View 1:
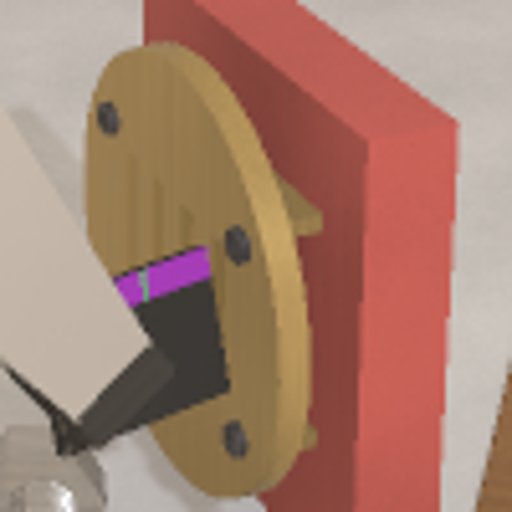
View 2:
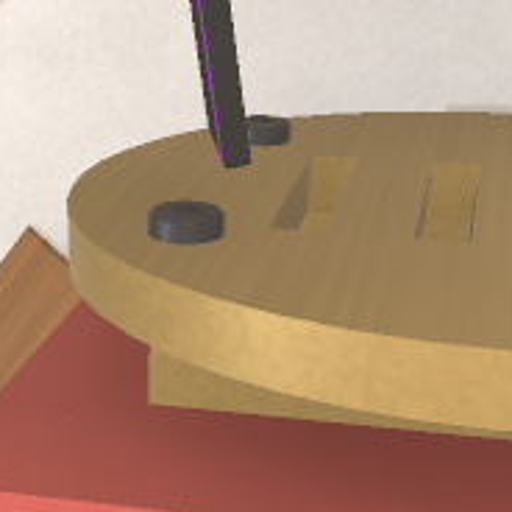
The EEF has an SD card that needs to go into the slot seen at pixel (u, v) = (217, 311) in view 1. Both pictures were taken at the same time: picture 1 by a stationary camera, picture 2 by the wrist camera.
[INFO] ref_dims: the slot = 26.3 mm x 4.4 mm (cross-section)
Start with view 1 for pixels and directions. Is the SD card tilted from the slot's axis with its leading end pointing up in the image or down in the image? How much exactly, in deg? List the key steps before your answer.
Leading end at [215, 317]
10 mm back along its center line: [164, 337]
If it were straight, that would be at [157, 330]
The difference has a component of 8.3 px down in the image
At about 6.53 px/mm, that's 8.3 / 6.53 = 1.3 mm
Its rear end leans asin(1.3 / 10) = 7° that way, so its leading end points up in the image
=> Up, 7 degrees
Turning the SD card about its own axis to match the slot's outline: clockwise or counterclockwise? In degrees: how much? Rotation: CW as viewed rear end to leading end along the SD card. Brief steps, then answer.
Across its leading end, its midline runs from [202, 245] to [228, 389]
Matched to the slot, that would run from [214, 250] to [216, 383]
So it's rolled about 15° counterclockwise
=> Clockwise, 15 degrees
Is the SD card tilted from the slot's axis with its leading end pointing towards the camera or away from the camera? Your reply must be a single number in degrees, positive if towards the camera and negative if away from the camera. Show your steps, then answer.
Leading end at [215, 317]
10 mm back along its center line: [164, 337]
If it were straight, that would be at [157, 330]
The difference has a component of 3.7 px towards the camera
At about 2.33 px/mm, that's 3.7 / 2.33 = 1.6 mm
Its rear end leans asin(1.6 / 10) = 9° that way, so its leading end points away from the camera
=> -9
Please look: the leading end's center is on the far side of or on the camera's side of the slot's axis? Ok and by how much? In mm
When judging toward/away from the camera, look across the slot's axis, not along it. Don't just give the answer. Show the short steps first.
View 1: leading end at [215, 317], slot at [217, 311]
View 2: leading end at [227, 145], slot at [317, 190]
Let g be the gap along the axis, d the offset away from view 1's camera, and s the offset downward in view 1
s ≈ 0.9 mm
In view 1 it looks 0.6 mm out along the axis: 0.92 g + 0.38 d = 0.6
In view 2 it looks -7.8 mm across the axis (right is positive): 0.89 d - 0.46 s = -7.8
Solving: g = 4.1 mm, d = -8.3 mm
=> Camera's side, 8.3 mm
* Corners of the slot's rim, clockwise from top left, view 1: [212, 233], [224, 245], [223, 388], [211, 375]
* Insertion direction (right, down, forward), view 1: [0.94, -0.16, 0.29]
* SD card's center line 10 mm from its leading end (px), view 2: [209, 12]
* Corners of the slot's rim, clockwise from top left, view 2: [311, 155], [357, 158], [323, 231], [268, 227]
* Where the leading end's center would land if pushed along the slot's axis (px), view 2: [225, 195]
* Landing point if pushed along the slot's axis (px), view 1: [238, 312]
